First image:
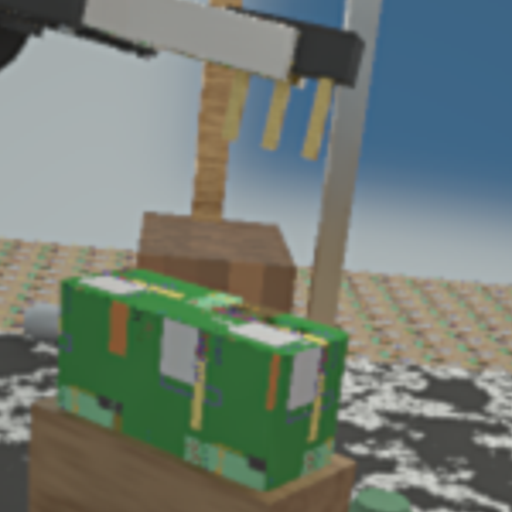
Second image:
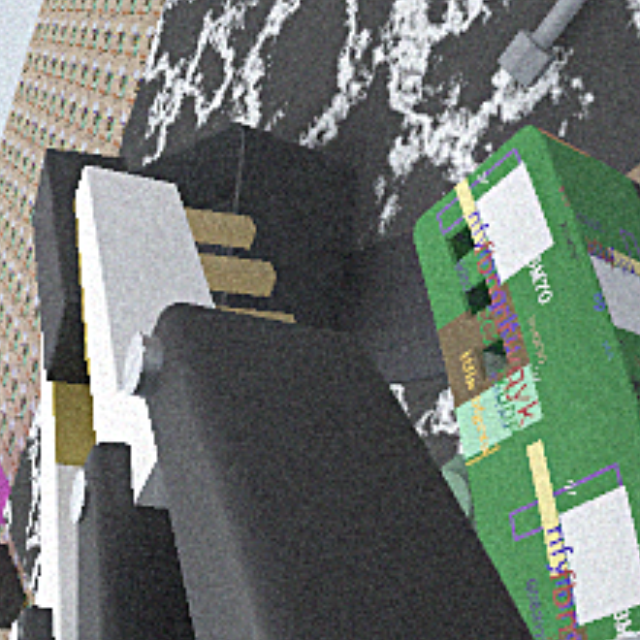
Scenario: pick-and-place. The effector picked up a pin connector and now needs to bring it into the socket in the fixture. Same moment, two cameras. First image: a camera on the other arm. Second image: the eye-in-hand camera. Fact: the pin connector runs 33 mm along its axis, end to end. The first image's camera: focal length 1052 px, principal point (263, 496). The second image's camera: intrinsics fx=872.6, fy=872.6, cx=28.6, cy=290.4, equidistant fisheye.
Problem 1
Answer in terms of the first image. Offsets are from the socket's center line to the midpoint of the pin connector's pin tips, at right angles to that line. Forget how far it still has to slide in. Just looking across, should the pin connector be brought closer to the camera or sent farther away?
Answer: closer
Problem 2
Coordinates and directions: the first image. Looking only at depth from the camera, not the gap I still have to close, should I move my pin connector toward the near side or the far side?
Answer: Toward the near side.
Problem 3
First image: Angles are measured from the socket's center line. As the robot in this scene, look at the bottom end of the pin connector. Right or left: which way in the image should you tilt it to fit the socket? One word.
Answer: right
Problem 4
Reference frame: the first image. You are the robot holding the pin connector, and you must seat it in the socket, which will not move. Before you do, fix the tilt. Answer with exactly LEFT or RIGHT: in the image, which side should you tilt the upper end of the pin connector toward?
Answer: LEFT
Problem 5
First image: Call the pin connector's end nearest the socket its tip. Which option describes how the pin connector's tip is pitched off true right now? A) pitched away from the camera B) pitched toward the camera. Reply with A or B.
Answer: B
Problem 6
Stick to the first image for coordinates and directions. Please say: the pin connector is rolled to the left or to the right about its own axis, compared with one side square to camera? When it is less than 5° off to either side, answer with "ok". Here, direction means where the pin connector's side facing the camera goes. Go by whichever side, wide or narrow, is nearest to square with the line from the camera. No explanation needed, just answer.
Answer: left
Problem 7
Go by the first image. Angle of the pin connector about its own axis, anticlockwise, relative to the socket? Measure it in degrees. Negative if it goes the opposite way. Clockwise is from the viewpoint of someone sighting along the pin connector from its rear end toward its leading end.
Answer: 20
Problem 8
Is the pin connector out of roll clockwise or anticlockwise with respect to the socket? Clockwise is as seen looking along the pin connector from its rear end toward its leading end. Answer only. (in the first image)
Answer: anticlockwise
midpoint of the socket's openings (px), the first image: (268, 319)
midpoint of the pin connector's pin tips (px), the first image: (268, 148)
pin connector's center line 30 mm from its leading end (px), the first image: (294, 36)
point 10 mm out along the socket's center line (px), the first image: (272, 286)
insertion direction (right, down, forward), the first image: [-0.11, 0.90, 0.42]
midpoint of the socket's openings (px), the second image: (476, 296)
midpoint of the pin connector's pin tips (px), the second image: (269, 279)
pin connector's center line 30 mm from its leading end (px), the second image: (69, 256)
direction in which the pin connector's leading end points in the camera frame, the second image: [0.99, 0.10, 0.13]
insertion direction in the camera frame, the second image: [0.93, 0.20, 0.30]
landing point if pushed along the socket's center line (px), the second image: (481, 336)
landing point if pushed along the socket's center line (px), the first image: (251, 313)
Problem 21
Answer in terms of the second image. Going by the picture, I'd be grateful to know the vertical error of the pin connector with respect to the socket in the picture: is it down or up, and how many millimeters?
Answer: Down, 6.4 mm
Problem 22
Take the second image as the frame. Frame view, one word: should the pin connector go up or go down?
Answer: up
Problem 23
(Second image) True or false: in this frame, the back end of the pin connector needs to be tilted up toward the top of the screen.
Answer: True
